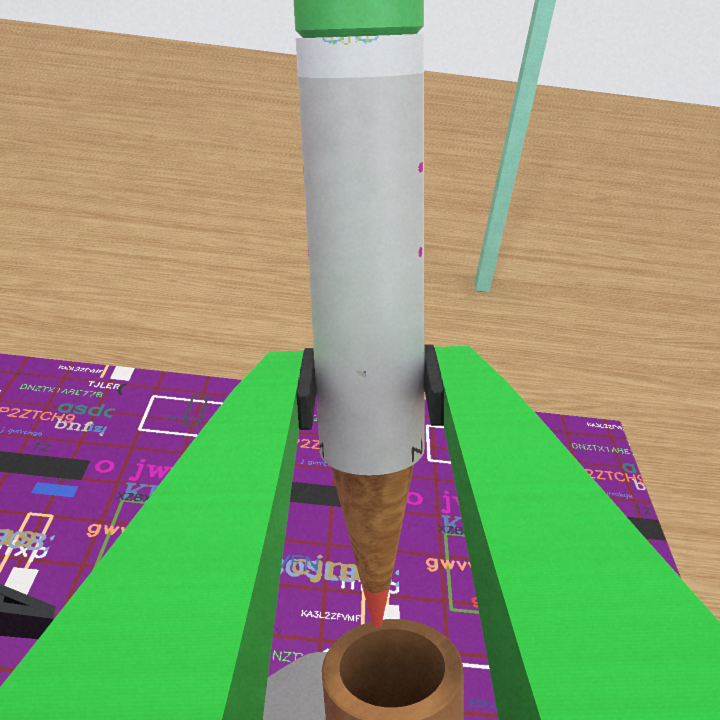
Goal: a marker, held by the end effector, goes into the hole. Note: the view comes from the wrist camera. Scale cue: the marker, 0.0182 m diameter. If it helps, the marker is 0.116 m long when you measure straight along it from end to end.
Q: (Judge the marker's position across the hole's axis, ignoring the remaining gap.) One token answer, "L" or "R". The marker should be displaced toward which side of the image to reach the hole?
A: R
